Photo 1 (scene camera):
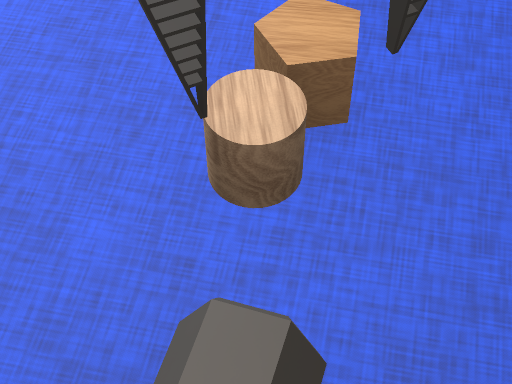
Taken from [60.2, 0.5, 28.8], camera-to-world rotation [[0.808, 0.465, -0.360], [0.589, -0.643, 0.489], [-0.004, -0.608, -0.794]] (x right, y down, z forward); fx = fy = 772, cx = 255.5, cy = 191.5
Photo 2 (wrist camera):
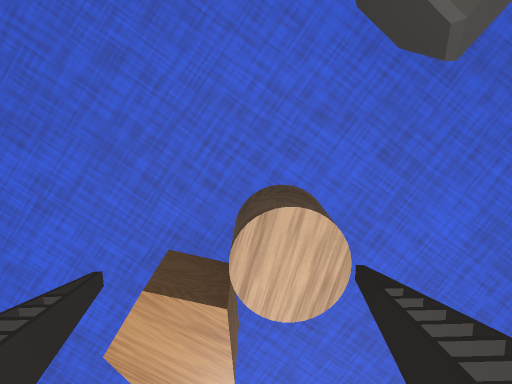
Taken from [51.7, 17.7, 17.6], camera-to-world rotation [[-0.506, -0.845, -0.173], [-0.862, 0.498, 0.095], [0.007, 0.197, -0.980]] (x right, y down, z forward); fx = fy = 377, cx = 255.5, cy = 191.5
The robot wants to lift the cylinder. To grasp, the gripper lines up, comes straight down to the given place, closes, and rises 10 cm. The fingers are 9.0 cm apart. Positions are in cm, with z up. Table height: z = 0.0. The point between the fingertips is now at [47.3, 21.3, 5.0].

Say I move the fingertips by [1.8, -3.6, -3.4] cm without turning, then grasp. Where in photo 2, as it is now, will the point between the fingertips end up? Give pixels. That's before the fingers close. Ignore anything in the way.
[284, 168]

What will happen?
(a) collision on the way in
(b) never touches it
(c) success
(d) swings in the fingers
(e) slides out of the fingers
b

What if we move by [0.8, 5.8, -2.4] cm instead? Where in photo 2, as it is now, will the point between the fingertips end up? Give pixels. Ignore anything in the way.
[108, 302]

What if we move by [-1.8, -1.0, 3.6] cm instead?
[286, 367]
